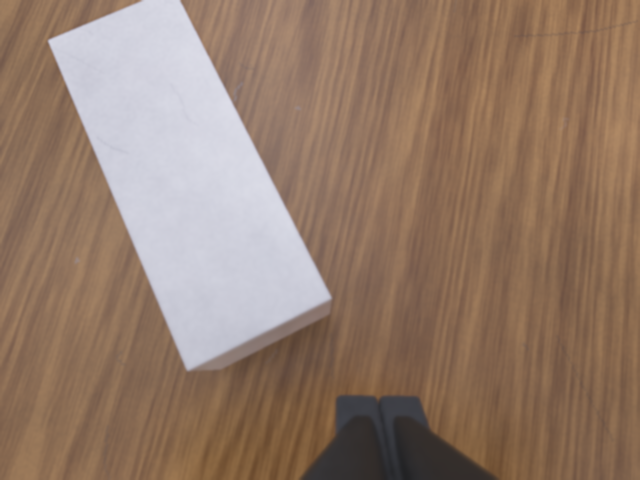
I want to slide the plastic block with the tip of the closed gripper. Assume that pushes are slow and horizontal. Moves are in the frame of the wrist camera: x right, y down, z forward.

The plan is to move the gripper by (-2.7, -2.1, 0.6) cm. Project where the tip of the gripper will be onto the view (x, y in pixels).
(236, 302)

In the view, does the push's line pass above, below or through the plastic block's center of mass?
Below it

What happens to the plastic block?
It slides, and turns clockwise by about 10° (seen from above).
